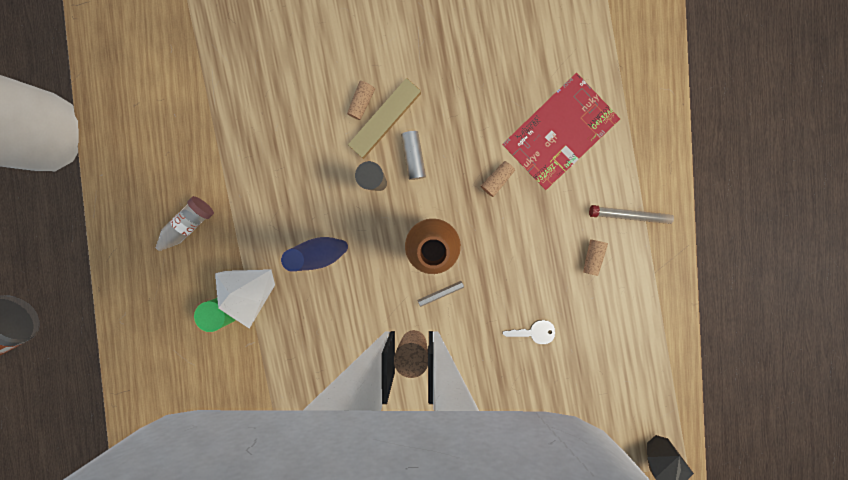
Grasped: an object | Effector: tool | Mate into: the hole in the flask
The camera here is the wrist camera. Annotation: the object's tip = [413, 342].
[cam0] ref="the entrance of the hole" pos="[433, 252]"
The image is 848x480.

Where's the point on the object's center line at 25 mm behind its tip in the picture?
[411, 358]

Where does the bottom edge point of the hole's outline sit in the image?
[433, 265]

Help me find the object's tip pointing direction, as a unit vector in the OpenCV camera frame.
[0.01, -0.01, 1.00]

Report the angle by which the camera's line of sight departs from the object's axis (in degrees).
14°

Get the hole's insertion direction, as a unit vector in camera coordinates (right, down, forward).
[0.01, -0.04, 1.00]

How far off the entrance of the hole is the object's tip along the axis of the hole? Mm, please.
Unclear when looking along the axis: roughly 22 to 46 mm. A look from the side would settle it.

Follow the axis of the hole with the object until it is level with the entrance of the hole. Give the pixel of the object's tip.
[415, 328]

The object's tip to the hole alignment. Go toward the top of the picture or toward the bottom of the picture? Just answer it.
Up

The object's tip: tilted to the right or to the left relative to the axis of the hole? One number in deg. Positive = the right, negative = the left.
0
